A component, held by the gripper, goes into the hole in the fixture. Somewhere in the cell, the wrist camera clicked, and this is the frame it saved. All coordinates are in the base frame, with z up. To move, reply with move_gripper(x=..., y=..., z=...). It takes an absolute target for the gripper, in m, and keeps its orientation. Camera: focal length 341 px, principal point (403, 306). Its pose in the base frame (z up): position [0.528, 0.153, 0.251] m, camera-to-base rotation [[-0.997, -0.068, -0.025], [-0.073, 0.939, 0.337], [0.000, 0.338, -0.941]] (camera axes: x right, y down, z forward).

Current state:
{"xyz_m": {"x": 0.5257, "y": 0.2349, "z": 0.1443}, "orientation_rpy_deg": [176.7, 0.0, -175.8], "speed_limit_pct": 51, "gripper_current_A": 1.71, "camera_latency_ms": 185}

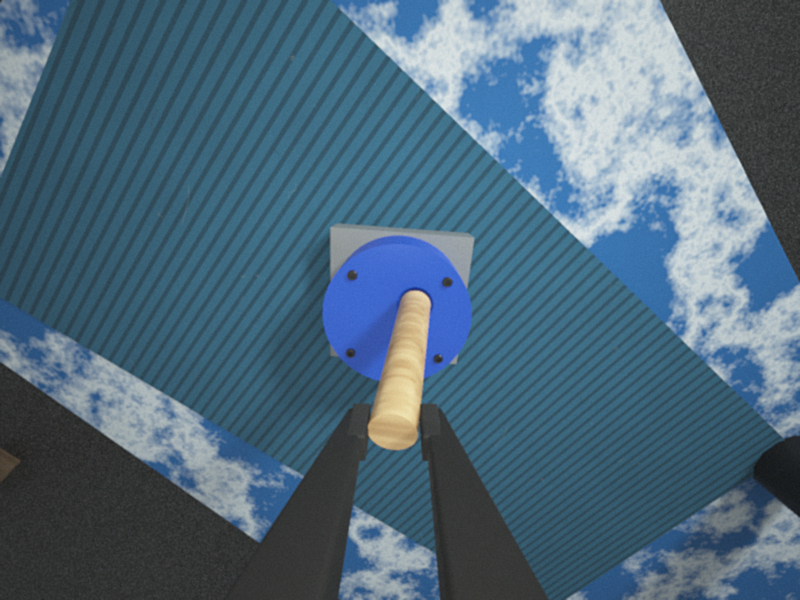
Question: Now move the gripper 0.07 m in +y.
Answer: move_gripper(x=0.5257, y=0.3049, z=0.1443)
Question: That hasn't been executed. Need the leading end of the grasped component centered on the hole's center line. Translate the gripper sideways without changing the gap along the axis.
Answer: move_gripper(x=0.5256, y=0.2372, z=0.1443)
